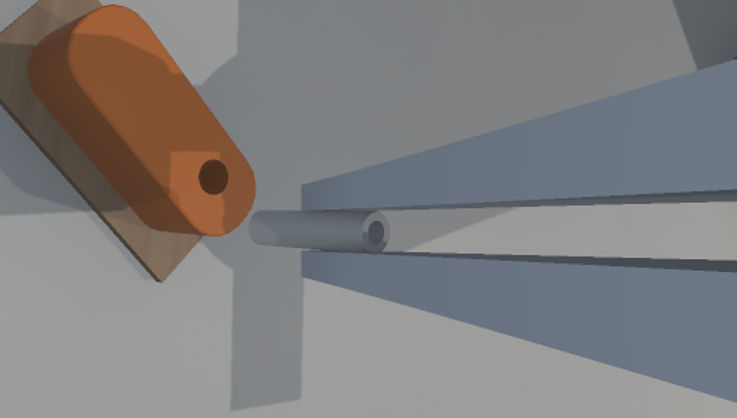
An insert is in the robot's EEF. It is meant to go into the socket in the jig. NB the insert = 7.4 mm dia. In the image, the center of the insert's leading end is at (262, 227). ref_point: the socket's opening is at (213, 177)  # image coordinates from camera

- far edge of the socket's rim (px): (228, 177)
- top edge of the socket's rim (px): (214, 159)
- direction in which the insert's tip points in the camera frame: [-0.56, -0.03, 0.83]
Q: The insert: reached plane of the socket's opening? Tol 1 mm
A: no
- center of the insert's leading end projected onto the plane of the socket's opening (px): (225, 225)
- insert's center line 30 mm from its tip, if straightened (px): (367, 235)
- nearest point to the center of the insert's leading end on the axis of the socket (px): (249, 176)
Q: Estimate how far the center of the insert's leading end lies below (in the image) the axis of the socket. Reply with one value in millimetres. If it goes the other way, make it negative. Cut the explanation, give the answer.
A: 10.7
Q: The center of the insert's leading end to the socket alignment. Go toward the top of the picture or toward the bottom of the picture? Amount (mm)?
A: up, 10.7 mm
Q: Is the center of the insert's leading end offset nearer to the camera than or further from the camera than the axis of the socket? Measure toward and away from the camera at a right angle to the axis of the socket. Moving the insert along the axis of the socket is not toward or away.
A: further
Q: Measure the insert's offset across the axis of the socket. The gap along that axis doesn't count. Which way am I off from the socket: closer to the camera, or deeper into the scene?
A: Deeper into the scene.
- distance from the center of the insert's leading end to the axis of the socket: 11.3 mm
